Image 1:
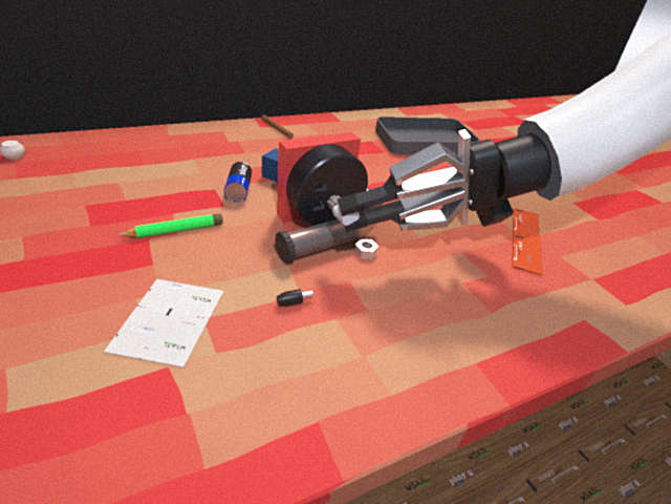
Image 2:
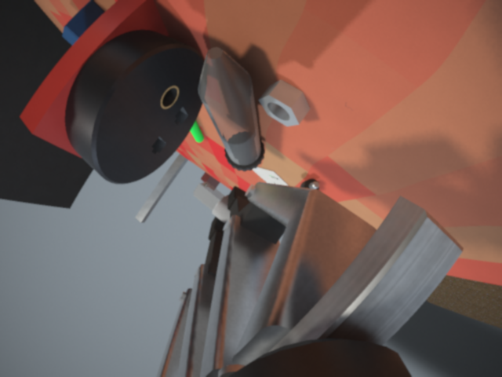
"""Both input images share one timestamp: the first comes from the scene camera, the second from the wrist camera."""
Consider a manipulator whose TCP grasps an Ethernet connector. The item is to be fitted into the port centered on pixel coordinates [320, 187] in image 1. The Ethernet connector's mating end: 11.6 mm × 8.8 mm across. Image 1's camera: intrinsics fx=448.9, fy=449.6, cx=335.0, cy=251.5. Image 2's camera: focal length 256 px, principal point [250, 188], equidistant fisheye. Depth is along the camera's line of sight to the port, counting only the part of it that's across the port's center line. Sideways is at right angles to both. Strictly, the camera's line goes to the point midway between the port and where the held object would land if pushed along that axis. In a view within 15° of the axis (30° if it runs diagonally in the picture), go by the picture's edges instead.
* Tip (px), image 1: [333, 200]
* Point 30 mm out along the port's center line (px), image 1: [335, 202]
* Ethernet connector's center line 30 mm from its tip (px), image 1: [349, 216]
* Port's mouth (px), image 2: [159, 145]
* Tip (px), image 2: [199, 187]
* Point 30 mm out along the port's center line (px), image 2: [197, 172]
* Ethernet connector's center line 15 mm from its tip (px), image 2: [220, 203]
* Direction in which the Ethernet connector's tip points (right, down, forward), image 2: [-0.79, -0.60, 0.10]
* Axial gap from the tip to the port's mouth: 33.9 mm
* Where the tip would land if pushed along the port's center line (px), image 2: [157, 155]
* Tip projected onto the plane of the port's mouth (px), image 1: [316, 183]
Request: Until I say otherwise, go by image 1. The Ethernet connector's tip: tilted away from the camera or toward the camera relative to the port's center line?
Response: Away
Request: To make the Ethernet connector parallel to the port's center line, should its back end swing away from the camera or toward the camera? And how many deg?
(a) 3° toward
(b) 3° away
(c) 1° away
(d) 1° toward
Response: b
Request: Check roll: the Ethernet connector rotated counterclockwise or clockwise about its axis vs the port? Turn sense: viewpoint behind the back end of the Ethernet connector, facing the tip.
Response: Counterclockwise
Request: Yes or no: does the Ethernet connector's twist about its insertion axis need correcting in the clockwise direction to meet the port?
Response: Yes
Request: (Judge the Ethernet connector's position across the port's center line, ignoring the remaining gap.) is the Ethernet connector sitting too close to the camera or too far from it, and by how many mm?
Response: too close to the camera, 8.0 mm
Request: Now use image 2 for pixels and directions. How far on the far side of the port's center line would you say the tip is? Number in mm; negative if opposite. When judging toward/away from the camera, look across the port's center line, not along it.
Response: 5.6
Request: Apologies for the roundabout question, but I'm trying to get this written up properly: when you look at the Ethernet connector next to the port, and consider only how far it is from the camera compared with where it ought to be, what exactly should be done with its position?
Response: Move it closer to the camera
